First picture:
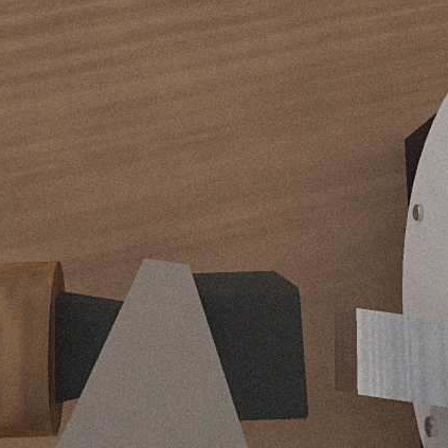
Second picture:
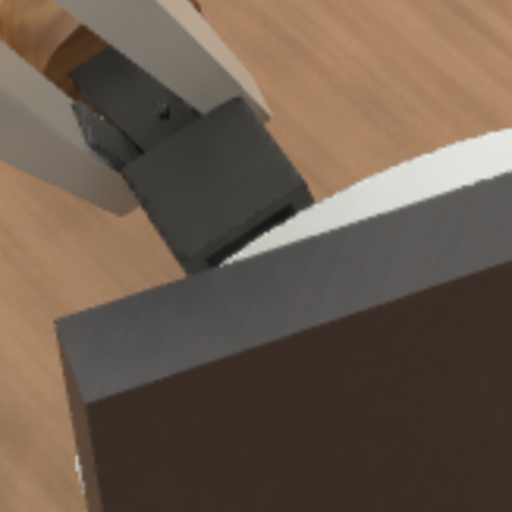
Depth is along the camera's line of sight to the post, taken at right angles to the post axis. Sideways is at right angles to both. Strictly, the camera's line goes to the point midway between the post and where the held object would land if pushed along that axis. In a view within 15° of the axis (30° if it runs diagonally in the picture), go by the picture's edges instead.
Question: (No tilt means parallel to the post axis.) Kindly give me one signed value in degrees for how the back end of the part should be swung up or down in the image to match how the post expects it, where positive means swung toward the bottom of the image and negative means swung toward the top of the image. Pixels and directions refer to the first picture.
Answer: -9°
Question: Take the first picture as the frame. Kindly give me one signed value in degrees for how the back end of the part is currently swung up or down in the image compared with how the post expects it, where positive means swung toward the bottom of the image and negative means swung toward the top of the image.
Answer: +9°
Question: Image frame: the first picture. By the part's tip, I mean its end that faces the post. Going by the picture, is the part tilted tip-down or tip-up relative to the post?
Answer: tip-up
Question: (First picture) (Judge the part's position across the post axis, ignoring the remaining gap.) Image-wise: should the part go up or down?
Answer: Down
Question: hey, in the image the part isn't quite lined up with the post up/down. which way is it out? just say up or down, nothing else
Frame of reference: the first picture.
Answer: up
